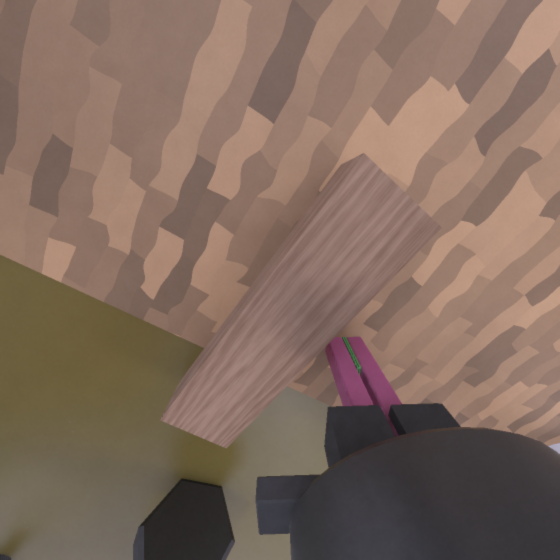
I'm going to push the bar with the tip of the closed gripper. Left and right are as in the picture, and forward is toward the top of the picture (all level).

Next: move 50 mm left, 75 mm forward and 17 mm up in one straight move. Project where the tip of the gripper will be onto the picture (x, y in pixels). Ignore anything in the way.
(254, 223)

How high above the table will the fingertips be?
22 mm

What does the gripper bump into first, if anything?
The bar
